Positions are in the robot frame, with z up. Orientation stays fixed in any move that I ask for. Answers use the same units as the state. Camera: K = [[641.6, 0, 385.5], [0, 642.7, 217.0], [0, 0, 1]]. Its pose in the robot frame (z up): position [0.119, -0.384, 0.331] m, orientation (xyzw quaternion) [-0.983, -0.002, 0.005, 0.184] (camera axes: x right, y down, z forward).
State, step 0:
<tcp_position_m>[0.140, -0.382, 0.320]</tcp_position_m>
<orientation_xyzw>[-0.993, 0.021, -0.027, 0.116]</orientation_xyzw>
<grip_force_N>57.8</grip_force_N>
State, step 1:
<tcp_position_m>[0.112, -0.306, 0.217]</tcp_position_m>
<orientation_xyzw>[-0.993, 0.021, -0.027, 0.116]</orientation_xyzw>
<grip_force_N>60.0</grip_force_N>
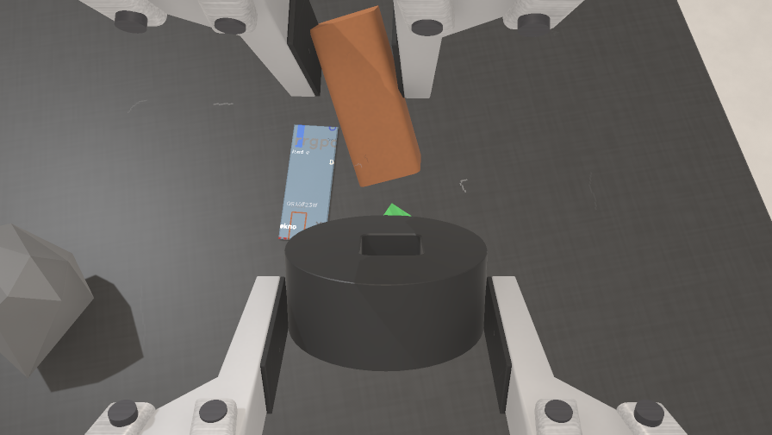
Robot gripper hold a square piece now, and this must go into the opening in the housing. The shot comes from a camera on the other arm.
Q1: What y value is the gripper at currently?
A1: -0.306 m
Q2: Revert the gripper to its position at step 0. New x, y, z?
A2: [0.140, -0.382, 0.320]
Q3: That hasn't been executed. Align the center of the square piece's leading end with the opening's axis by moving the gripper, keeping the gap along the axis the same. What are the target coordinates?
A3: [0.112, -0.305, 0.215]
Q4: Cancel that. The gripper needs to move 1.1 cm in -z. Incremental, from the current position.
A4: [0.000, 0.000, -0.011]
